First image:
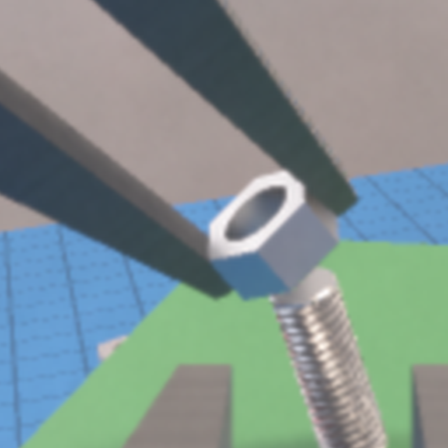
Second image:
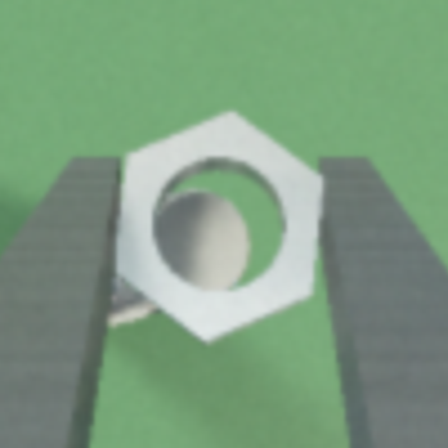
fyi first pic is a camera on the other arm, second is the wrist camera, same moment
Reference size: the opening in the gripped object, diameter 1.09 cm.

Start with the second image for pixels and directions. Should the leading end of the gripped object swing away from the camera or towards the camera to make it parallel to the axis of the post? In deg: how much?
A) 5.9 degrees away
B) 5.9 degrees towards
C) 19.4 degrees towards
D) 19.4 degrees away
C
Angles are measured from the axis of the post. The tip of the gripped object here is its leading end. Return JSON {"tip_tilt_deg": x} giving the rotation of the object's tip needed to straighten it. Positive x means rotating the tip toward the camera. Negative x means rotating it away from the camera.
{"tip_tilt_deg": 19.4}
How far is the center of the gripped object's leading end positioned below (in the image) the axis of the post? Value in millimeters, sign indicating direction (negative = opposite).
0
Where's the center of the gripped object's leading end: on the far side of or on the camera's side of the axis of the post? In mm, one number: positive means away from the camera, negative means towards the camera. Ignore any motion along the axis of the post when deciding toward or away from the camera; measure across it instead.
0
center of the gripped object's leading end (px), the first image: (292, 255)
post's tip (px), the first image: (302, 285)
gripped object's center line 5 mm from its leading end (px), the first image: (270, 230)
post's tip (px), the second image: (199, 243)
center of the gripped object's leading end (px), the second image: (218, 234)
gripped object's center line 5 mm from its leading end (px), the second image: (218, 228)
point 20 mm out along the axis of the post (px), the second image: (285, 214)
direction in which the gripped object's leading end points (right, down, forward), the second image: [0.00, 0.28, 0.96]
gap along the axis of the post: 5 mm
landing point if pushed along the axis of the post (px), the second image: (199, 241)
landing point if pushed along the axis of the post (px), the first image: (301, 284)
